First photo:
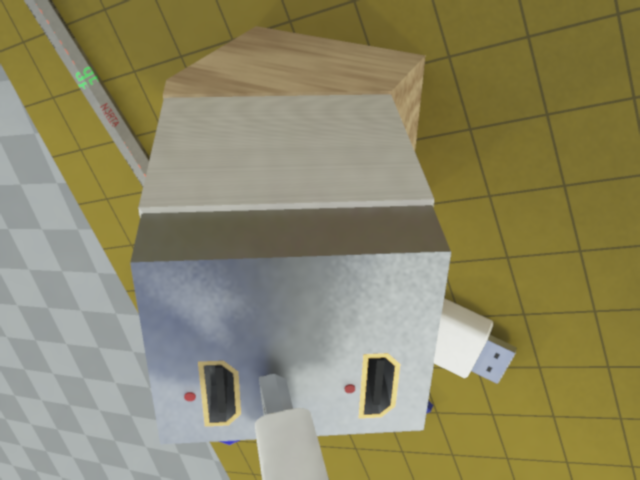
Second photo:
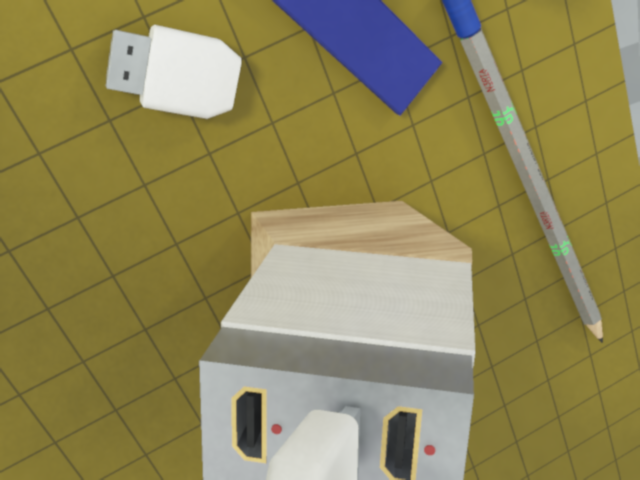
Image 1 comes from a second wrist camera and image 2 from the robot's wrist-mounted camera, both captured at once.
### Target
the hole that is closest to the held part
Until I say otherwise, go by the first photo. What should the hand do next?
Tilt the held part's tail end 9 degrees left and 8 degrees closer to the camera, pivoting on its tip. Turn it 3 degrees clockwise, as seen from its tail end. Move the held part 0.009 m left. Then guide it straight in.
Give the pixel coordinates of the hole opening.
(220, 394)
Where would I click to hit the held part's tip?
(274, 397)
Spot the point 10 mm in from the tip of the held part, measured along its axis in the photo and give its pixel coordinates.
(285, 447)
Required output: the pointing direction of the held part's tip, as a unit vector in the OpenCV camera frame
[-0.23, -0.67, 0.70]
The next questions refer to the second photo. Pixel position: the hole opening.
(400, 445)
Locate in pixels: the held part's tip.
(347, 442)
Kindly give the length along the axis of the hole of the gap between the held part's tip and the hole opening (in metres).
0.001 m
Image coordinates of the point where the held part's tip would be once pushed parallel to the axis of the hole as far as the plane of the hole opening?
(348, 438)
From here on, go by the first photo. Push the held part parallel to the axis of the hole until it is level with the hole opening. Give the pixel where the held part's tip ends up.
(274, 391)
